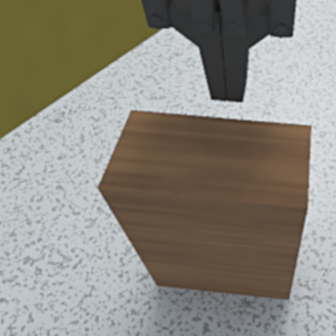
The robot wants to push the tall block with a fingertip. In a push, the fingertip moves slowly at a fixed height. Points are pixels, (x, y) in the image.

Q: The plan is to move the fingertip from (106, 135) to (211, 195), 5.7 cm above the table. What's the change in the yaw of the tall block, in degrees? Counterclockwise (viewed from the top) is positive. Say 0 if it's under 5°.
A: 0
